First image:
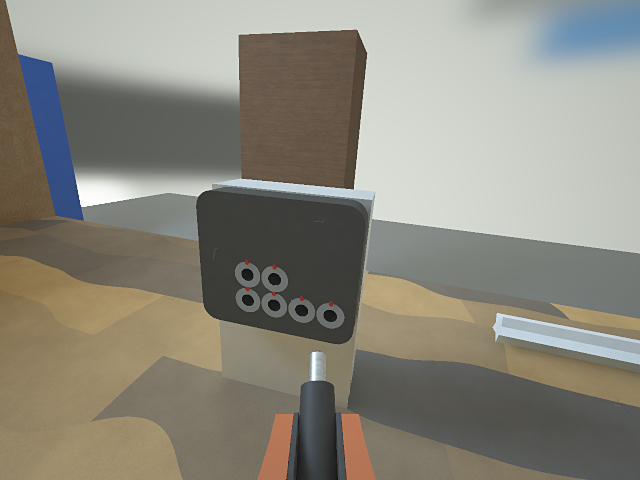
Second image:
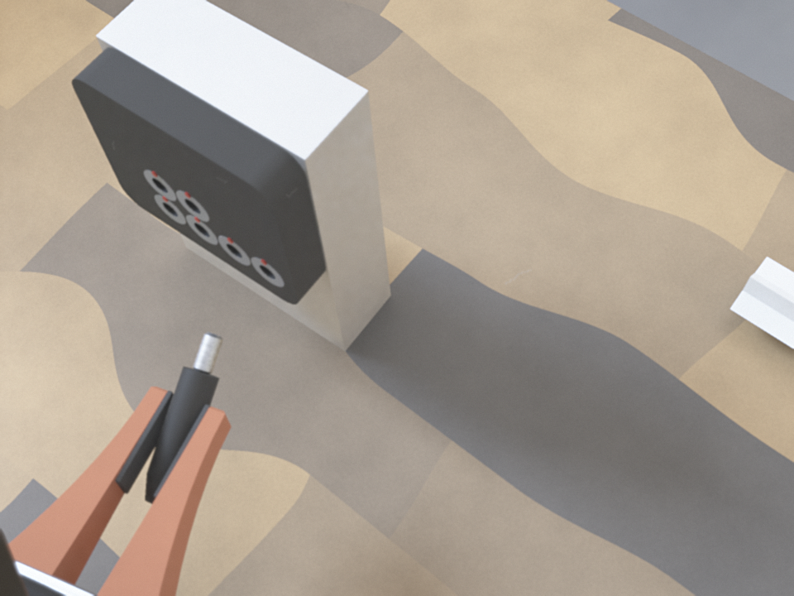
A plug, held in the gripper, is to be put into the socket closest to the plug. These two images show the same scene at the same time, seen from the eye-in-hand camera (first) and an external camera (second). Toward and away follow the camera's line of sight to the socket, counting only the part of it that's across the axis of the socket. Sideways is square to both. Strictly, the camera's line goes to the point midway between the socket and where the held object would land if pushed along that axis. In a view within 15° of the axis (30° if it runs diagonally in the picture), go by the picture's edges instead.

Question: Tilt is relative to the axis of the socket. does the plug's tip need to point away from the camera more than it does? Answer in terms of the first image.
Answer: yes

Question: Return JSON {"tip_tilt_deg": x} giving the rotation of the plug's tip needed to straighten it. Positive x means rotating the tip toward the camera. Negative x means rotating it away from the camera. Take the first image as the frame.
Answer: {"tip_tilt_deg": -20}

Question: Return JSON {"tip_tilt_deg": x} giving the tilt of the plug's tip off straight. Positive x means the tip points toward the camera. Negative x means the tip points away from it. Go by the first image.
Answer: {"tip_tilt_deg": 20}

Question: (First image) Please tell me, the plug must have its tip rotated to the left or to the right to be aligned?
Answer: To the right.

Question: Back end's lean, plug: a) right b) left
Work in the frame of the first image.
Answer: a

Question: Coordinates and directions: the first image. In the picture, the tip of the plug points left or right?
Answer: left
